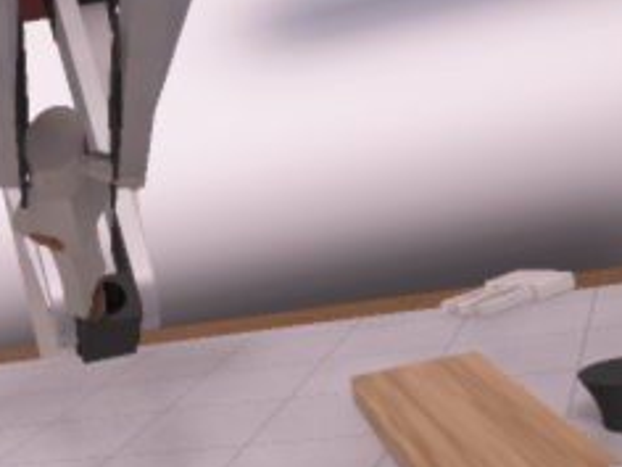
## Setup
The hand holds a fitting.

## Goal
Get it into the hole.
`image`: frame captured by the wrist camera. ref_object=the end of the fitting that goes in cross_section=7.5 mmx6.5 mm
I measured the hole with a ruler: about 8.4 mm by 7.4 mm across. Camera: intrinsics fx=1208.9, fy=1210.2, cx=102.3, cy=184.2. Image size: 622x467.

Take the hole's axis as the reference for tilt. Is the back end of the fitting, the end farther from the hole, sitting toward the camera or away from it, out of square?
Toward the camera
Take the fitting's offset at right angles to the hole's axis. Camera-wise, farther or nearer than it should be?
Nearer
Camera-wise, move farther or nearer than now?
Farther
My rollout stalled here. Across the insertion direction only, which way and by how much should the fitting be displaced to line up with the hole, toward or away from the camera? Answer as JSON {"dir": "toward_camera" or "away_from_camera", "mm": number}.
{"dir": "away_from_camera", "mm": 4.5}
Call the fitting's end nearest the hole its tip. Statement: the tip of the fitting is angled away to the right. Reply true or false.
true
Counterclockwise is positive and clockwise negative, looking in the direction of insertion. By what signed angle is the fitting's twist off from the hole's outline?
-34°
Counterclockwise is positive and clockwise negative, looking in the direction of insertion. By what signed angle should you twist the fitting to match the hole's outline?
+34°
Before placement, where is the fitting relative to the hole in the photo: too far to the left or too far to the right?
It's too far to the left.
